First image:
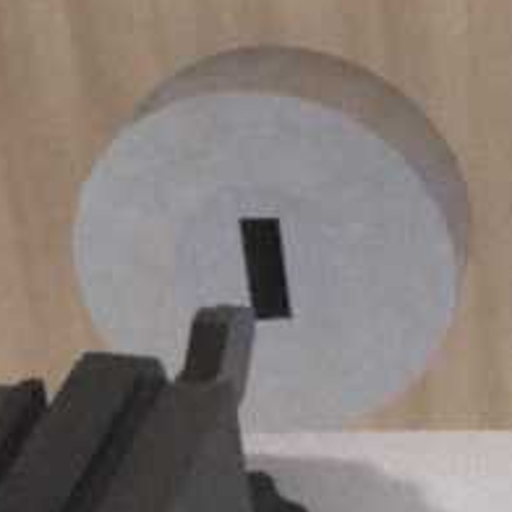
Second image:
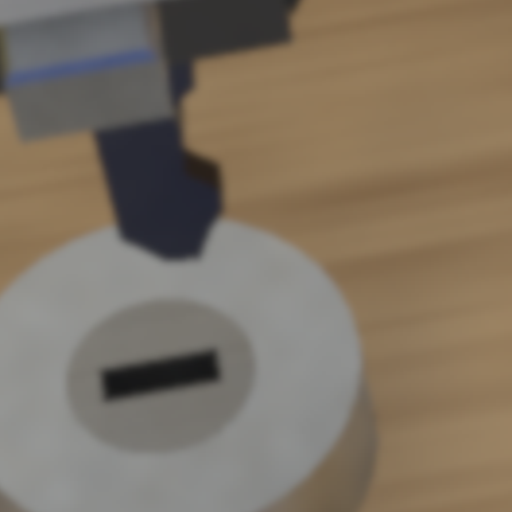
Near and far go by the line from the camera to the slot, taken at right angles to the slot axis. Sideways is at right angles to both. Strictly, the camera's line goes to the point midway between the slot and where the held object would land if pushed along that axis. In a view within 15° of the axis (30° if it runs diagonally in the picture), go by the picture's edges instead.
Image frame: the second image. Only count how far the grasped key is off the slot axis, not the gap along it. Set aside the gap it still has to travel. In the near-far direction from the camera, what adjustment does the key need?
Move it farther from the camera.
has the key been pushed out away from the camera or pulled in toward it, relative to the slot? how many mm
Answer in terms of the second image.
pulled in toward the camera, 2 mm
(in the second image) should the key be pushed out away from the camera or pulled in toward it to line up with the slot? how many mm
pushed out away from the camera, 2 mm
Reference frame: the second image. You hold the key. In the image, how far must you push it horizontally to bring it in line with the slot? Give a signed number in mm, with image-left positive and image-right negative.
+4 mm
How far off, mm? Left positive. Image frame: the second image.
-4 mm
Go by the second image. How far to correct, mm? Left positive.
4 mm
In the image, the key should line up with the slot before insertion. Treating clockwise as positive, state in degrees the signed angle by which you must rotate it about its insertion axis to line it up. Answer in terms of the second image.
-6.9°
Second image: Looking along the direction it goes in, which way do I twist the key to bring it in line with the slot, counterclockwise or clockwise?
Twist it 6.9° counterclockwise.
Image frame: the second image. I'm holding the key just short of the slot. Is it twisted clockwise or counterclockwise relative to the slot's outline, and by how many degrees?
Clockwise, 6.9 degrees.
